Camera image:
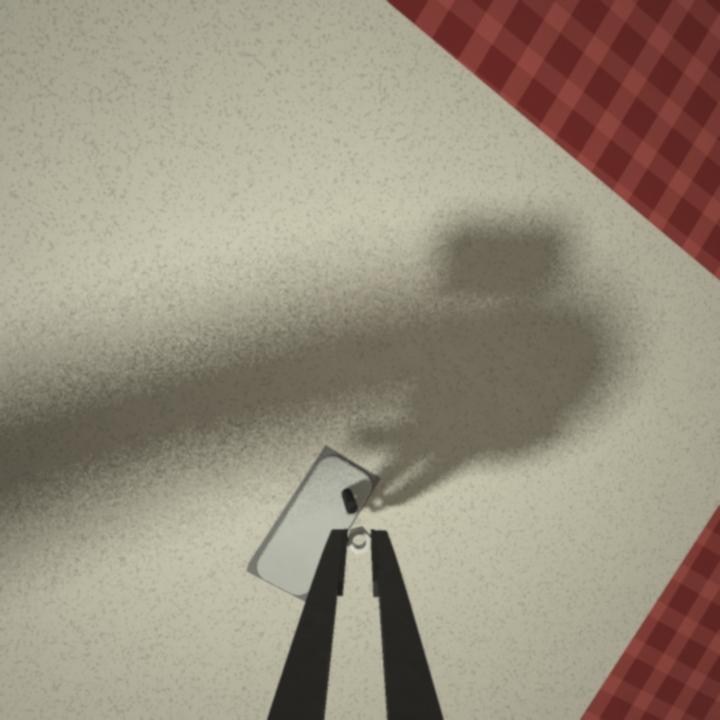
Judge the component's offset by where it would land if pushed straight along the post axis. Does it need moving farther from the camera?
No.
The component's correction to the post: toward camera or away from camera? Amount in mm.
Toward camera, 13.4 mm.
